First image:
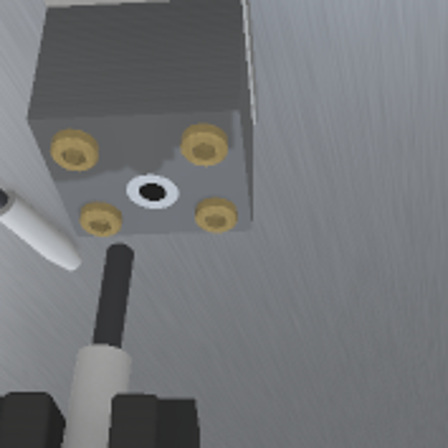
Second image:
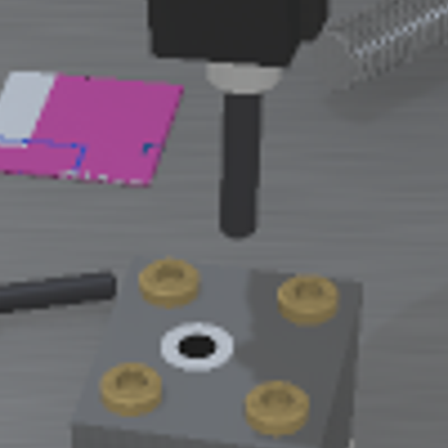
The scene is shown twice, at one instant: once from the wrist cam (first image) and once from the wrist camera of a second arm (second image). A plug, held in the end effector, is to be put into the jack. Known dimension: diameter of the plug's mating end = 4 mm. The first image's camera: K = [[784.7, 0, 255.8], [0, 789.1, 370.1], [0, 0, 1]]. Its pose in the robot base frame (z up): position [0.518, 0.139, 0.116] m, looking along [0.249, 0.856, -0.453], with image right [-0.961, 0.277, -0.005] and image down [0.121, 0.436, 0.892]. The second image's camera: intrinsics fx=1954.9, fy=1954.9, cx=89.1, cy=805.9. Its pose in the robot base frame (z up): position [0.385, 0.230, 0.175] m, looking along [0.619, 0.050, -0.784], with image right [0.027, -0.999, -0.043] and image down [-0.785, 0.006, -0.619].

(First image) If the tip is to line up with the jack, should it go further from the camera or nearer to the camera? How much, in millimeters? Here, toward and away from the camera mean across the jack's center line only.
2.8 mm further

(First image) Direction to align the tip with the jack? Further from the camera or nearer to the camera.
further

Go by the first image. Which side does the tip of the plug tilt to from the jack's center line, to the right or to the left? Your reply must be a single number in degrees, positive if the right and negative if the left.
2

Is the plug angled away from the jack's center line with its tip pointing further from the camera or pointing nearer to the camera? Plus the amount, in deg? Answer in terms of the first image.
0°
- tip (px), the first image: (121, 248)
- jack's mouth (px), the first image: (152, 192)
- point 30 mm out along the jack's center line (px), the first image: (138, 361)
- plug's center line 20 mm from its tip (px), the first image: (102, 370)
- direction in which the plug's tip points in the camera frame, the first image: [0.04, -0.89, 0.46]
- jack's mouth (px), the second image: (197, 346)
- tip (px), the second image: (237, 232)
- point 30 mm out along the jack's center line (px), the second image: (197, 104)
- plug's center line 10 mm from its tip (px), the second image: (241, 147)
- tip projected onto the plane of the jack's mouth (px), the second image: (235, 333)
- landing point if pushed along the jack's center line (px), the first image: (128, 176)

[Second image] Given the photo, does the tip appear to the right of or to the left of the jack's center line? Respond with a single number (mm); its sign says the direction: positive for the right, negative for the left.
4.3

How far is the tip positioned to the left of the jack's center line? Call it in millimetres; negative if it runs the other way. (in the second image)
-4.3
